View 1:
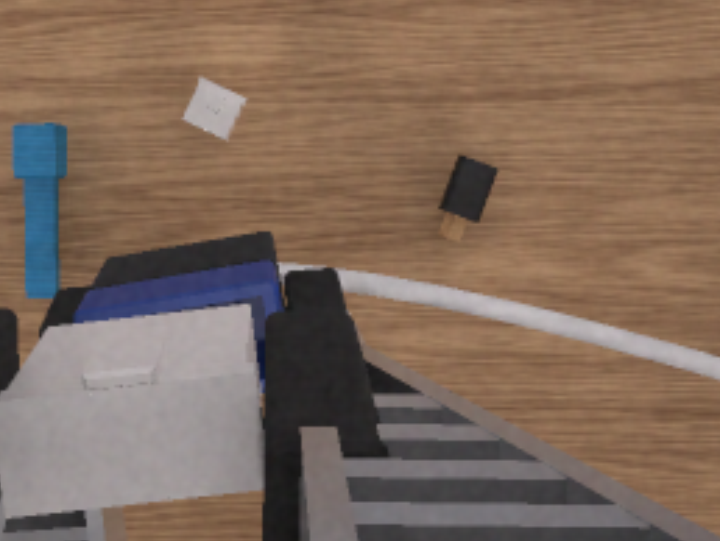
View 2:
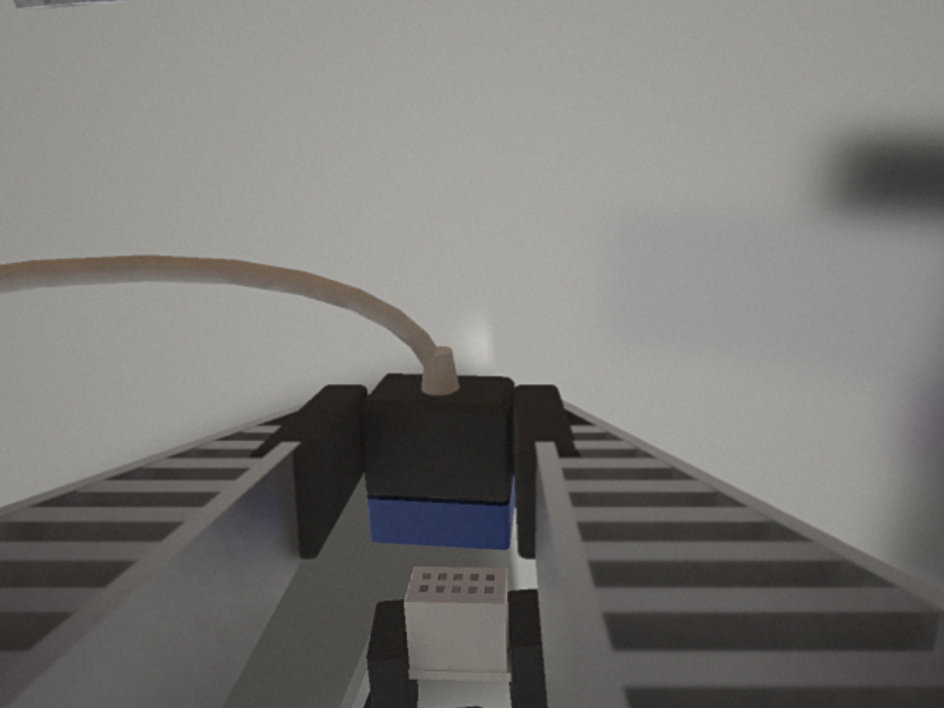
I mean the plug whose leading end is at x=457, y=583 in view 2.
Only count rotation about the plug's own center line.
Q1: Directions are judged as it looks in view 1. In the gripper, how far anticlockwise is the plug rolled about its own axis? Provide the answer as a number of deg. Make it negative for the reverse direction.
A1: 8

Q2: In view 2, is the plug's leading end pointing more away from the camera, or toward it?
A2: toward

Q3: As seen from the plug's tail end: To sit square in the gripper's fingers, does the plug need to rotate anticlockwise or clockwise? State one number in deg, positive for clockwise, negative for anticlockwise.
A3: 8

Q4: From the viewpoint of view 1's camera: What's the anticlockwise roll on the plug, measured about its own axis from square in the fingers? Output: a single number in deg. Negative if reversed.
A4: 8
